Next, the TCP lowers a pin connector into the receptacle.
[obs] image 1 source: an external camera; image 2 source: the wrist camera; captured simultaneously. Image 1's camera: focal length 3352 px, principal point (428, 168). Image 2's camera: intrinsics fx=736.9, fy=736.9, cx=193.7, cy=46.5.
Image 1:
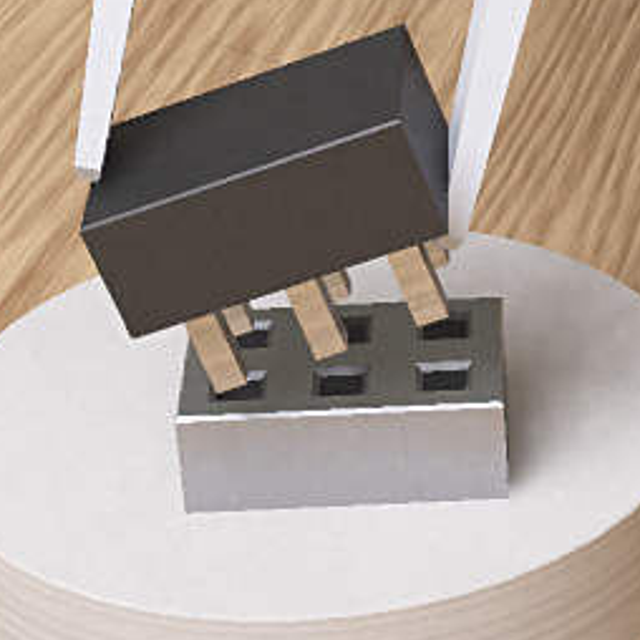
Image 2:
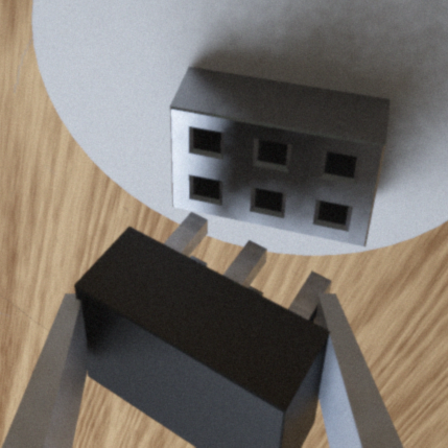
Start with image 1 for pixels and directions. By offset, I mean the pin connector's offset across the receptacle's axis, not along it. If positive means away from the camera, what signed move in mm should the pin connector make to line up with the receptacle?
+12 mm
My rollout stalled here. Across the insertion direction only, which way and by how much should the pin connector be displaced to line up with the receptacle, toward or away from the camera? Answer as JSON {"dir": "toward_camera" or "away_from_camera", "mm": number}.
{"dir": "away_from_camera", "mm": 12}
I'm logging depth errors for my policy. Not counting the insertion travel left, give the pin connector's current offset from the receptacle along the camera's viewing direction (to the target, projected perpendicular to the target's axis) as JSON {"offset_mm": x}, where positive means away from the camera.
{"offset_mm": -12}
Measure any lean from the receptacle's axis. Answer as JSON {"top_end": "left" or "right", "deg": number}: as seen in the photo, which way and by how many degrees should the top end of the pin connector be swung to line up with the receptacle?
{"top_end": "right", "deg": 18}
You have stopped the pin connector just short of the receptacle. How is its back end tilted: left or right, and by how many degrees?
Left, 18°
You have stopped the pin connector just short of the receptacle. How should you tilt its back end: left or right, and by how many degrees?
Right, 18°
